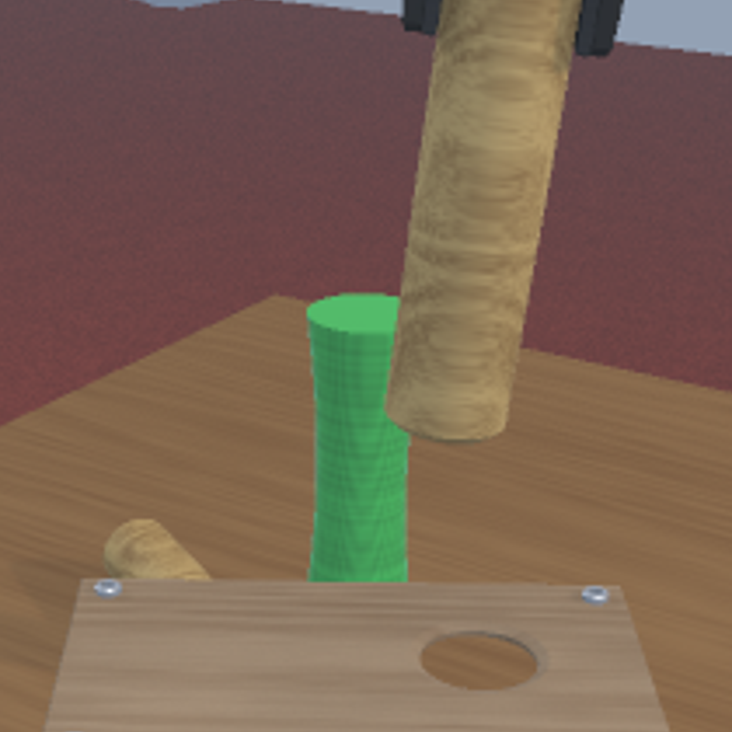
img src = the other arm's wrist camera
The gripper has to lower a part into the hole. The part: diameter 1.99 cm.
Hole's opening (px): x=478, y=654
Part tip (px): x=443, y=422
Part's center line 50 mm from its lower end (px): x=493, y=113
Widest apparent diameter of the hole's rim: 119 px
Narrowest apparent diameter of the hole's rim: 59 px
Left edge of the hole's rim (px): x=419, y=651
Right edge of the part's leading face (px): x=495, y=430
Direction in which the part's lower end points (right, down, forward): [-0.11, 0.87, 0.48]
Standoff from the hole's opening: 39.3 mm
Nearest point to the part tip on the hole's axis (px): x=494, y=441
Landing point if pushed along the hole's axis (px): x=431, y=633
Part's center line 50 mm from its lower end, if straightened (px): x=461, y=110
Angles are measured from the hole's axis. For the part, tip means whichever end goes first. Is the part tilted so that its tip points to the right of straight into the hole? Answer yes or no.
no
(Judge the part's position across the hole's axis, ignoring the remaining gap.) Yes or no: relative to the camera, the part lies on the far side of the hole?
Yes
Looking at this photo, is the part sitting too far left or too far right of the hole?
It's sitting too far left.
